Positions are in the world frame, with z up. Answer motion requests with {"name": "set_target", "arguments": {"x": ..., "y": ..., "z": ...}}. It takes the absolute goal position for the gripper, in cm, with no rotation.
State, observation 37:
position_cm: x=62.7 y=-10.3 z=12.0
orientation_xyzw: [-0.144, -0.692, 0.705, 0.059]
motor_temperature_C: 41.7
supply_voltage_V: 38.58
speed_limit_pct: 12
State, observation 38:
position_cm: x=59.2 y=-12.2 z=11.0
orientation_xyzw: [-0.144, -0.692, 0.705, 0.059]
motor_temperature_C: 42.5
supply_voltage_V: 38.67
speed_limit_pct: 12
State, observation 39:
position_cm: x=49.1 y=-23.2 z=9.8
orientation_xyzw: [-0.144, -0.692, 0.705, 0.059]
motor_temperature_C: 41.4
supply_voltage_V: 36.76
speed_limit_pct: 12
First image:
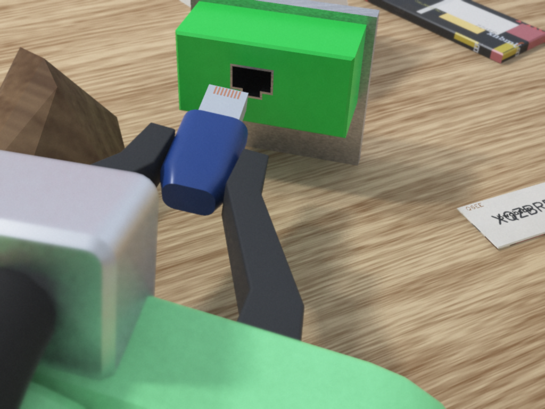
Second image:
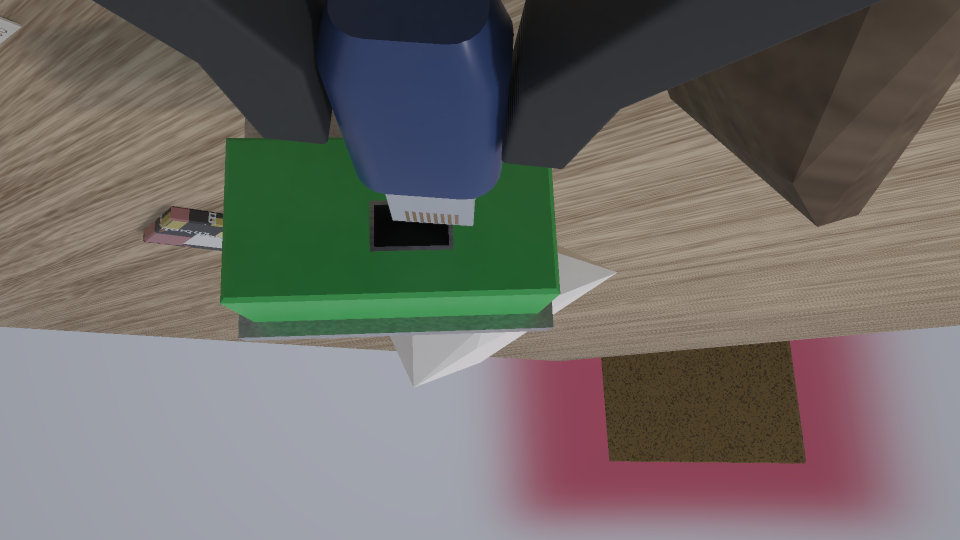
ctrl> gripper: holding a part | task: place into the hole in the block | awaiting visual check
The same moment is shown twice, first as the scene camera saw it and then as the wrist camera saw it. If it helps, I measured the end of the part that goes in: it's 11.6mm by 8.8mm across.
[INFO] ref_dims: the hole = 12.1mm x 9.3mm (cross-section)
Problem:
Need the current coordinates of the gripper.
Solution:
x=49.1 y=-23.2 z=9.8
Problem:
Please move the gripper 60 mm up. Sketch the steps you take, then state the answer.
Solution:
Now at x=49.1 y=-23.2 z=9.8
Move by x=0.0 y=0.0 z=6.0
x: 49.1 + 0.0 = 49.1
y: -23.2 + 0.0 = -23.2
z: 9.8 + 6.0 = 15.8
Final answer: {"name": "set_target", "arguments": {"x": 49.1, "y": -23.2, "z": 15.8}}
